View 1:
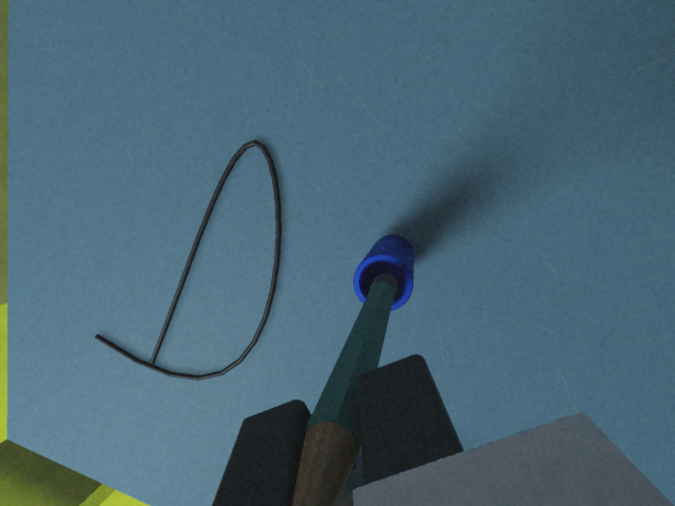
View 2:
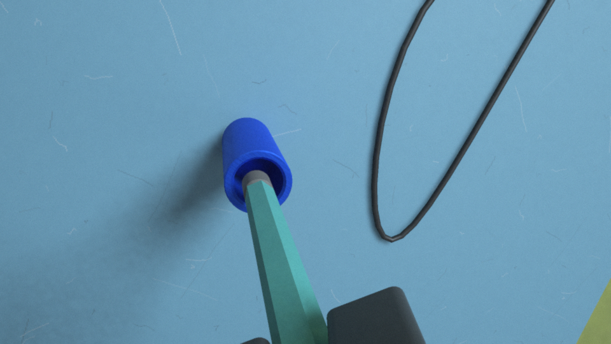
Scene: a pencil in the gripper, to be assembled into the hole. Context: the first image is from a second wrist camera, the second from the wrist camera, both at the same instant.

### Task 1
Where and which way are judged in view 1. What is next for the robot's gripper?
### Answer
It's lined up and straight, so slide it straight in.
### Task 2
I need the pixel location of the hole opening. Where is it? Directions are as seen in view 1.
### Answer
(382, 283)
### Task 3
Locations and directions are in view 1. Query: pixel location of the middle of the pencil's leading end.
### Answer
(385, 284)
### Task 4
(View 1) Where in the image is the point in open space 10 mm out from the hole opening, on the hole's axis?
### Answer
(380, 290)
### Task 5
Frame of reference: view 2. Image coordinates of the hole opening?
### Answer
(258, 183)
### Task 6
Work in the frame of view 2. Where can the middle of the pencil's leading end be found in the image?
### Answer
(255, 182)
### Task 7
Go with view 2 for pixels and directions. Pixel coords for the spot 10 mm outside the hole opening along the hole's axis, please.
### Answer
(262, 194)
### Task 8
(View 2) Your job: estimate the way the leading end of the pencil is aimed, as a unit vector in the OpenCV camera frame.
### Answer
[-0.22, -0.32, 0.92]
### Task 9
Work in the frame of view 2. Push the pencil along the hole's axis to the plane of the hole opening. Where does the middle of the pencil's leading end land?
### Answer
(255, 182)
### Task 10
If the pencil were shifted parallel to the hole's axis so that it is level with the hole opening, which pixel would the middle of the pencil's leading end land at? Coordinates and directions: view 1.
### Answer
(385, 284)
